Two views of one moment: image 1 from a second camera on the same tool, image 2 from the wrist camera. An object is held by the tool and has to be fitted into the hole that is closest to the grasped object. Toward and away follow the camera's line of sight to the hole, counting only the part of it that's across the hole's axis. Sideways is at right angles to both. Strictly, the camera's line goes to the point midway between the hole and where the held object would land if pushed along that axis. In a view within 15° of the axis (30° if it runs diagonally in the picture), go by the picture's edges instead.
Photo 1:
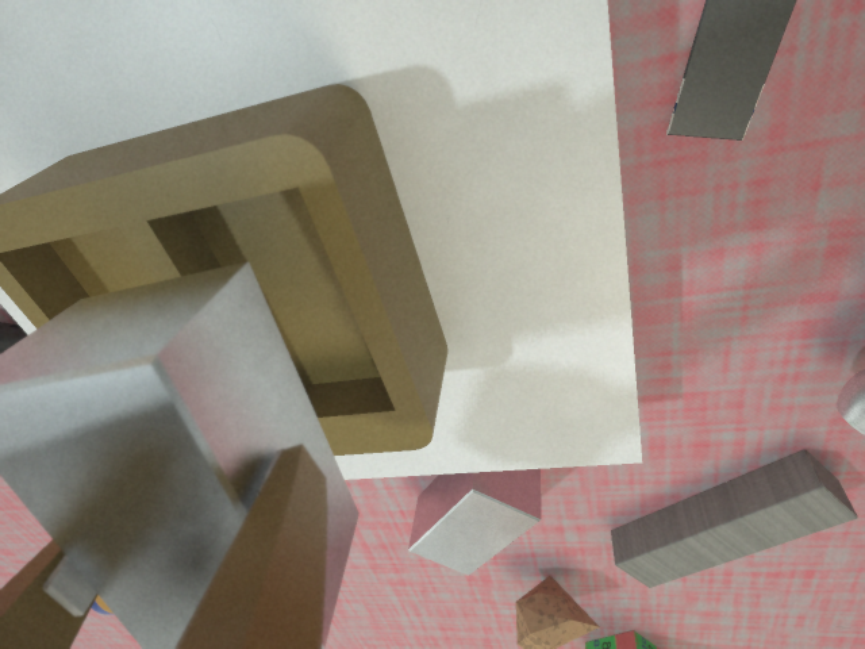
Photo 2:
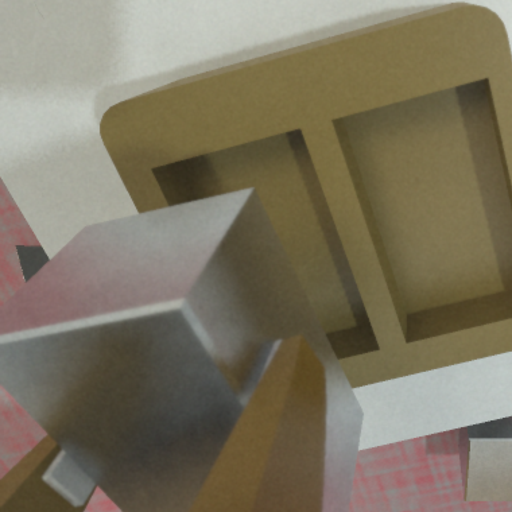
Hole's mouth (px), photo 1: (283, 325)
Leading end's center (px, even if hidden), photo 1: (234, 414)
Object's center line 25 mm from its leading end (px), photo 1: (165, 523)
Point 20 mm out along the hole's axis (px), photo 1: (246, 389)
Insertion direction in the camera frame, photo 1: [0.14, -0.61, 0.78]
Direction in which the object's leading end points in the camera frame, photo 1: [0.08, -0.48, 0.87]
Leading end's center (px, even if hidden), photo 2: (241, 327)
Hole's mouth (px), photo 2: (274, 266)
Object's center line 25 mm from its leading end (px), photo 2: (187, 444)
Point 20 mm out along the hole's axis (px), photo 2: (250, 313)
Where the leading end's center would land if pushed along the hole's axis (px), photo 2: (273, 264)
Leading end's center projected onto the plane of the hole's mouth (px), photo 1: (284, 327)

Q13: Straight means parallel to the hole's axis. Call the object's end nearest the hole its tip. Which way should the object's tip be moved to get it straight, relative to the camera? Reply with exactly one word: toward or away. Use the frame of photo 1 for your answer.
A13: toward

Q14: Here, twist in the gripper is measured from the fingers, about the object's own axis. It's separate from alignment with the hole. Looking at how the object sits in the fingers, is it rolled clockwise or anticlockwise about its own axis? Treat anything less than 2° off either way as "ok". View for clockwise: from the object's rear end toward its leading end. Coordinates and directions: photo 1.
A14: Clockwise

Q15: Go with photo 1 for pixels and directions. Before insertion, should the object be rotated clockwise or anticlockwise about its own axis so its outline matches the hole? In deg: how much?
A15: 0°

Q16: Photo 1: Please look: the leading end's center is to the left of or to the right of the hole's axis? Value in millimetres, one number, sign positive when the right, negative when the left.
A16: 0.4
